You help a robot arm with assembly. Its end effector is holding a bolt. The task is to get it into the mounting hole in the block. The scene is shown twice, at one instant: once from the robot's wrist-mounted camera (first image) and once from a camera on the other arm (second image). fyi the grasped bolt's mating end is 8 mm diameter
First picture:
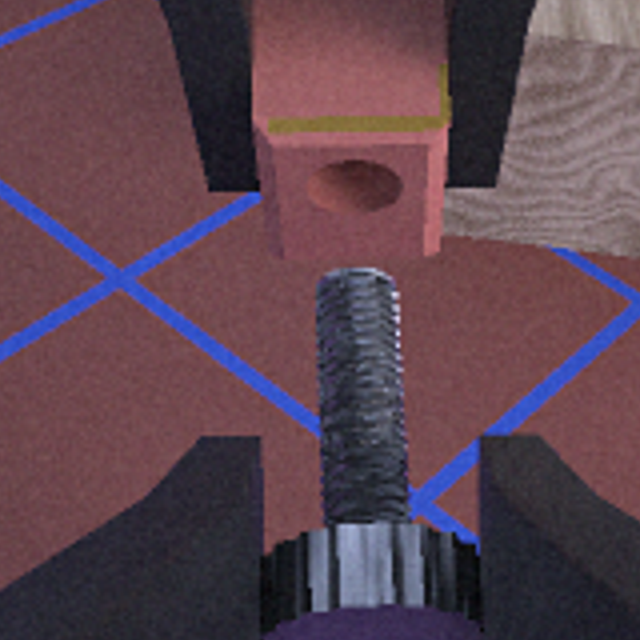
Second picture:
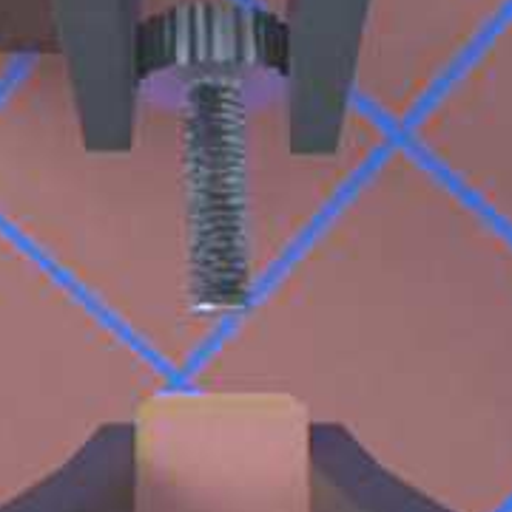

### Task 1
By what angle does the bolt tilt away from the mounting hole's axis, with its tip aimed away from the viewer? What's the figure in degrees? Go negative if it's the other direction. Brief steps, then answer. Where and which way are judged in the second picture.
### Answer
Tip at (220, 313)
30 mm back along its center line: (212, 72)
If it were straight, that would be at (220, 74)
The difference has a component of 2.4 px toward the viewer
At about 3.14 px/mm, that's 2.4 / 3.14 = 0.8 mm
Its rear end leans asin(0.8 / 30) = 2° that way, so its tip points away from the viewer
Answer: 2
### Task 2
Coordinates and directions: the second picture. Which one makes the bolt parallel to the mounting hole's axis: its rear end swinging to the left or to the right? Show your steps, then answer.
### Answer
Tip at (220, 313)
30 mm back along its center line: (212, 72)
If it were straight, that would be at (220, 74)
The difference has a component of 7.5 px to the left
At about 8.12 px/mm, that's 7.5 / 8.12 = 0.9 mm
Its rear end leans asin(0.9 / 30) = 2° that way, so its tip points to the right
Answer: right
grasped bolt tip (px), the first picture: (355, 286)
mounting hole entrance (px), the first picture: (354, 187)
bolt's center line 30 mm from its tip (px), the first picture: (370, 587)
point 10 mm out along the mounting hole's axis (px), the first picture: (356, 276)
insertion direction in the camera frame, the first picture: [-0.01, -0.88, 0.48]
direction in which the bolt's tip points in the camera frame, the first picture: [-0.04, -0.86, 0.50]
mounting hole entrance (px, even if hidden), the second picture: (219, 398)
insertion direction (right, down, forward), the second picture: [0.00, 0.99, -0.14]
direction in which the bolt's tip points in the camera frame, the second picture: [0.03, 0.99, -0.11]
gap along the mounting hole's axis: 10.3 mm
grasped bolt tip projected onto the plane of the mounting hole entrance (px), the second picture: (220, 399)
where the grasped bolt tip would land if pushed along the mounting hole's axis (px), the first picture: (354, 195)
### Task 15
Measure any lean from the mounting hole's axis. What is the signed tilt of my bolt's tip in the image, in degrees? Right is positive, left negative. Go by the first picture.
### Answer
-2°
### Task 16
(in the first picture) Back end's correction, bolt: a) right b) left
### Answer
b
